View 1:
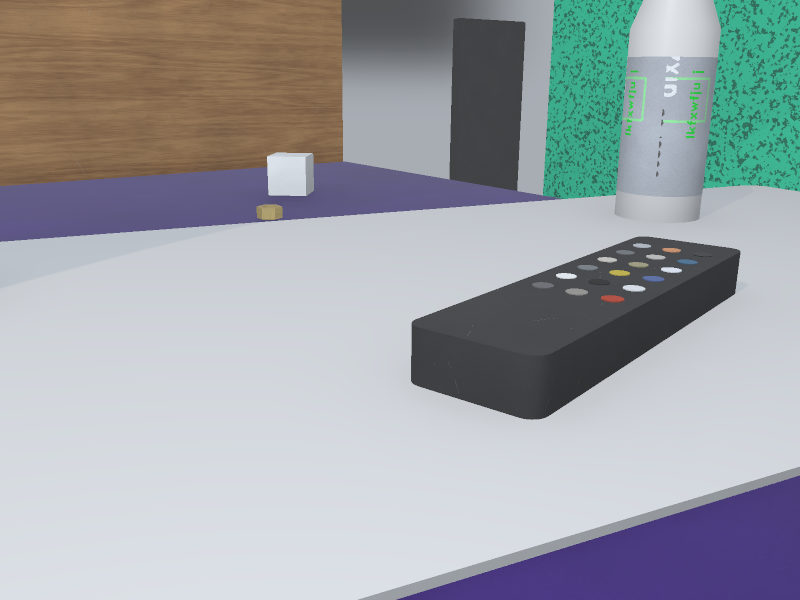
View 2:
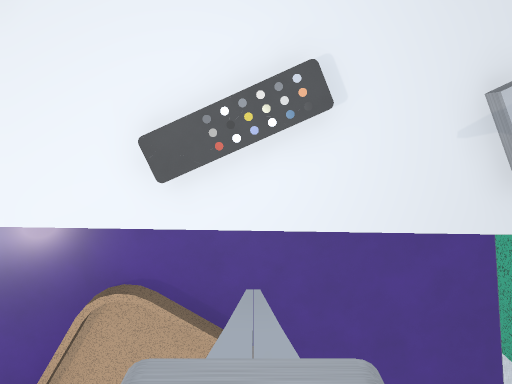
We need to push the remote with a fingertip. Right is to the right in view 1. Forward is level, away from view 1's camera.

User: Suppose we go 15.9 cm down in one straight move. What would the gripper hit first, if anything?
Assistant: Nothing
